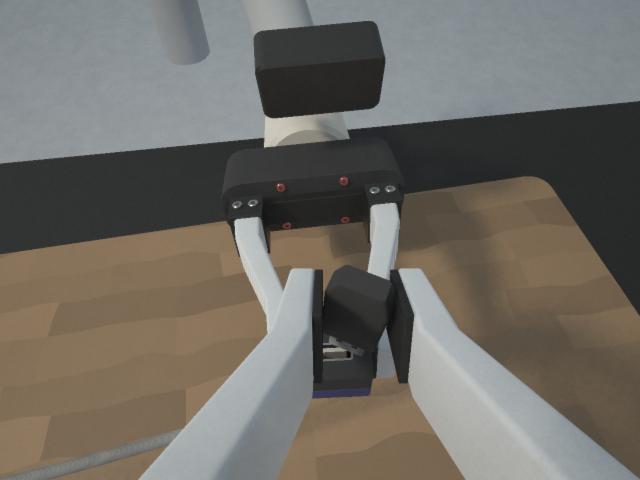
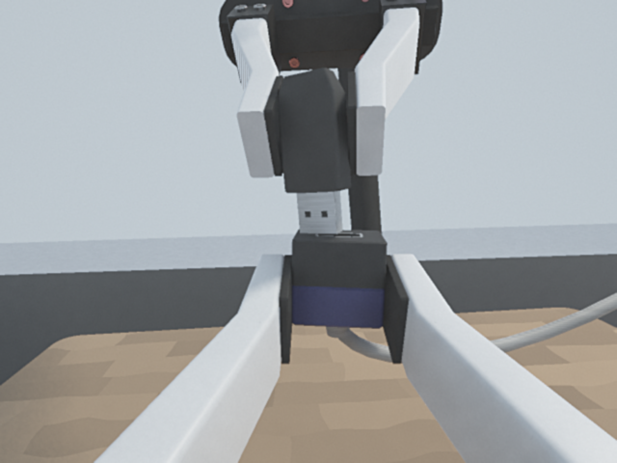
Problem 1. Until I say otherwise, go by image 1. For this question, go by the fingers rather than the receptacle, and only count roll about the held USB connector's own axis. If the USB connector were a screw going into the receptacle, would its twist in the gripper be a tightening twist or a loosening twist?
It would be a tightening twist of 22 degrees.
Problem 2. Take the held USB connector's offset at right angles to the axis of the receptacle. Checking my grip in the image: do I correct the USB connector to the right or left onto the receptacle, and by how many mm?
Left, 5.2 mm
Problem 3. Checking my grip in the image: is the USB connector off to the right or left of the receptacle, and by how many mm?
Right, 5.2 mm
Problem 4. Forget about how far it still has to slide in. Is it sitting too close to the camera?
No
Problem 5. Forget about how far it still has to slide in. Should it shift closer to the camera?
Yes
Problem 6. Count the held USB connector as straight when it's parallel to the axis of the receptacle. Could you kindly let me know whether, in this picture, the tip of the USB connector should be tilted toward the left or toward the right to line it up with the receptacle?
The tip should be tilted toward the right.
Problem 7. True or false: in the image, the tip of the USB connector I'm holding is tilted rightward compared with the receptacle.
False
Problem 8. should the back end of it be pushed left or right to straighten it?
left
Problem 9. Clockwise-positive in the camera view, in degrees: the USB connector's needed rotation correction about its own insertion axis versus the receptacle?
-25°
